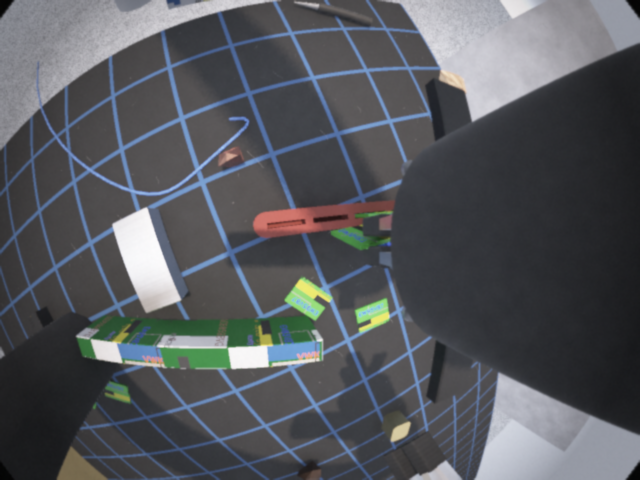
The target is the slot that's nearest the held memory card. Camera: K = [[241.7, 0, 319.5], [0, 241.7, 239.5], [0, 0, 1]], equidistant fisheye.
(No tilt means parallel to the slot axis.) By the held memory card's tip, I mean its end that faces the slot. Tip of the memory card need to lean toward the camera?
No

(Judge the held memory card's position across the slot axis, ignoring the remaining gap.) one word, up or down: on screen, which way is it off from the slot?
down

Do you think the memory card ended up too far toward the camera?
No

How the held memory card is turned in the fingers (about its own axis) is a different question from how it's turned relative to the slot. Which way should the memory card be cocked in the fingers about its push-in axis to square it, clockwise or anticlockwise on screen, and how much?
clockwise, 12.1°

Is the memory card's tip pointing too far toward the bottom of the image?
No

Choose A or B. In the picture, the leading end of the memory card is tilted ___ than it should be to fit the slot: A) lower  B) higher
B

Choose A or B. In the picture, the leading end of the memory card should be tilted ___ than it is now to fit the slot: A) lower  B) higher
A

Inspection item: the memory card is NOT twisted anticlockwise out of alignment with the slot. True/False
False

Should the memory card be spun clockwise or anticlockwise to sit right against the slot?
clockwise
